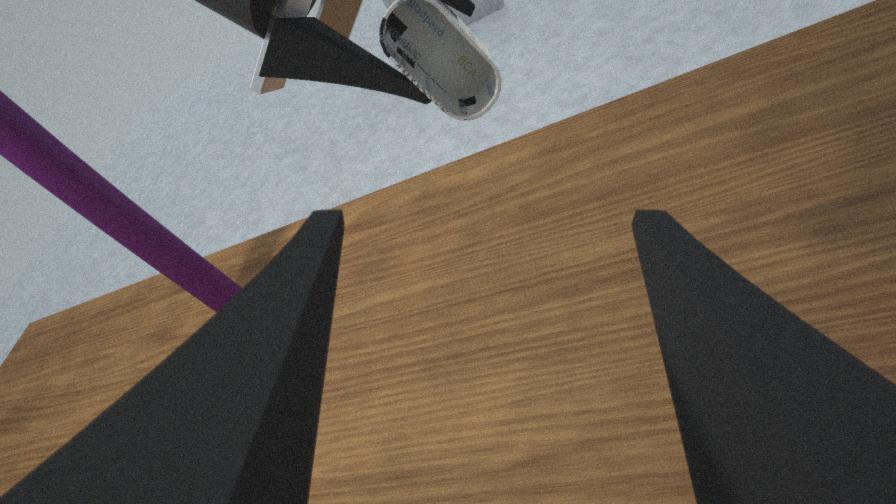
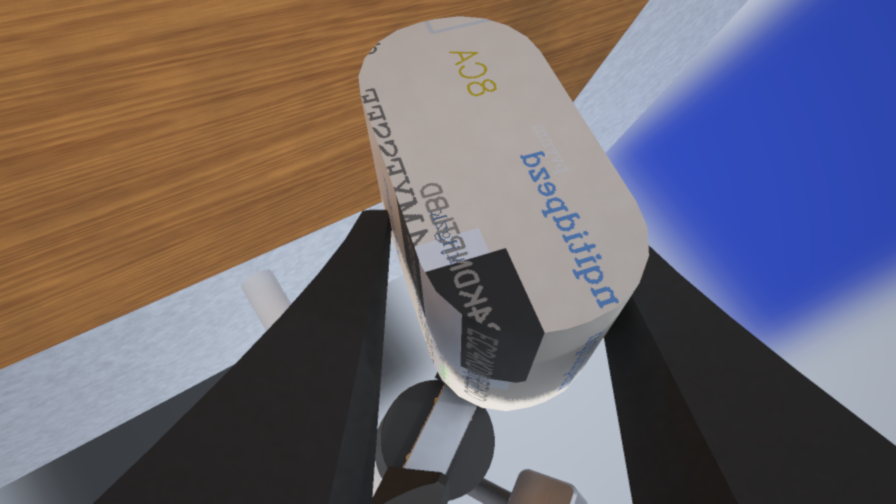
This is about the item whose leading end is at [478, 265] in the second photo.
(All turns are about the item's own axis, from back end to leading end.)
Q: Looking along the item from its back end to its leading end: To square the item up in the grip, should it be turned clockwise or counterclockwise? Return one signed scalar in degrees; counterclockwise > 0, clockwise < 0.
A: -18.5

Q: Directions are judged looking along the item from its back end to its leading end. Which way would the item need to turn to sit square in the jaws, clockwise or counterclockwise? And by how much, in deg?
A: clockwise, 18.5 degrees

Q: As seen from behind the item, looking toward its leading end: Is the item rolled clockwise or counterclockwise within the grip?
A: counterclockwise

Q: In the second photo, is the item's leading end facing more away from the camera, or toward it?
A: away

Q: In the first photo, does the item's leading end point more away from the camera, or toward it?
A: toward

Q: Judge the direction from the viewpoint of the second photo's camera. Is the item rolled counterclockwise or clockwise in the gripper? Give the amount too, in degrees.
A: counterclockwise, 18.5 degrees
